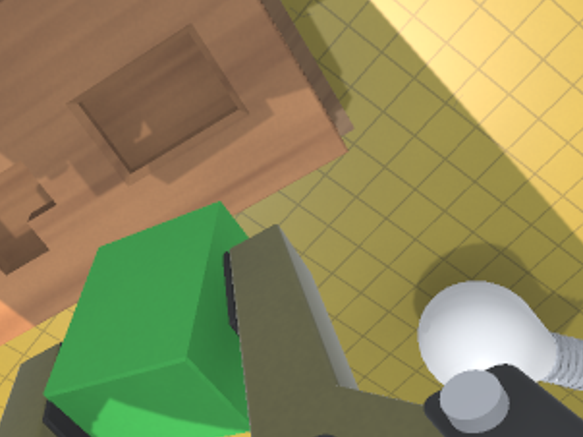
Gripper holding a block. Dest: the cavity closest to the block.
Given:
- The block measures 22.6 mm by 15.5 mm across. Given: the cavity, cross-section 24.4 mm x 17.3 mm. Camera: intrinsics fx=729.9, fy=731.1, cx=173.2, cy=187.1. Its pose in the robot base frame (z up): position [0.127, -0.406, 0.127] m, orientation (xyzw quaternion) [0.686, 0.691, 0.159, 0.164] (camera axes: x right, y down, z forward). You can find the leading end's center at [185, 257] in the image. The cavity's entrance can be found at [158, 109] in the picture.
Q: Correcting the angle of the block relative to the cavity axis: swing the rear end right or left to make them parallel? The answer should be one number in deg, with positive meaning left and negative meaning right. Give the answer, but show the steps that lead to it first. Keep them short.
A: Leading end at [185, 257]
20 mm back along its center line: [158, 364]
If it were straight, that would be at [186, 339]
The difference has a component of 26.7 px left
At about 7.64 px/mm, that's 26.7 / 7.64 = 3.5 mm
Its rear end leans asin(3.5 / 20) = 10° that way, so its leading end points right
=> -10

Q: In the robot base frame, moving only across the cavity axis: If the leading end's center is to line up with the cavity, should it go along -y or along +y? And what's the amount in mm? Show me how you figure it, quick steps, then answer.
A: Move right ≈ -5.3 mm, along [0.02, 1.00, 0.00]
Move farther from the camera ≈ -12.4 mm, along [1.00, -0.02, 0.00]
y: -5.3 × 1.0 + -12.4 × -0.02 = -5.1 mm
=> 5.1 mm -y

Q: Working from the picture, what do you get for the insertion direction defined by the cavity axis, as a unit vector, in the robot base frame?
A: [0.00, 0.00, -1.00]

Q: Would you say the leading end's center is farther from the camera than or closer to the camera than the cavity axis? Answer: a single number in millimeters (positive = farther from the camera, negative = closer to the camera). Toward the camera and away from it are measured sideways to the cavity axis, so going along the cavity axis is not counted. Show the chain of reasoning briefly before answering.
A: Leading end at [185, 257], cavity at [158, 109]
Gap along the axis ≈ 31.1 mm
Pushed straight in, it lands at [184, 171]
Its miss has a component of 61.1 px farther from the camera
Scale that way ≈ 4.93 px/mm
Offset = 61.1 / 4.93 = 12.4 mm
=> 12.4

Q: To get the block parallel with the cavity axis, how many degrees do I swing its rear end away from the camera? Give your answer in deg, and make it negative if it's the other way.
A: -15

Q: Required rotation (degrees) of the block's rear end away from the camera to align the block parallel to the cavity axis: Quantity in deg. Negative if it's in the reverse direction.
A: -15

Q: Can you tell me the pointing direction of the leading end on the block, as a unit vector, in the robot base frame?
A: [-0.25, 0.18, -0.95]

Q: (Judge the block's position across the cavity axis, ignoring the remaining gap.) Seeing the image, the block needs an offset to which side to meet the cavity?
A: The left

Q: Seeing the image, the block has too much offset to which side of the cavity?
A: The right

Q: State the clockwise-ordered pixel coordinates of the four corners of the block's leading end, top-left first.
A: [99, 245], [220, 198], [275, 269], [155, 306]

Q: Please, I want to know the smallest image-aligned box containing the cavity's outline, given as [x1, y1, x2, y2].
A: [76, 34, 239, 177]

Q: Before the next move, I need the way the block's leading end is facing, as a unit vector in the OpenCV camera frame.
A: [0.19, -0.64, 0.74]
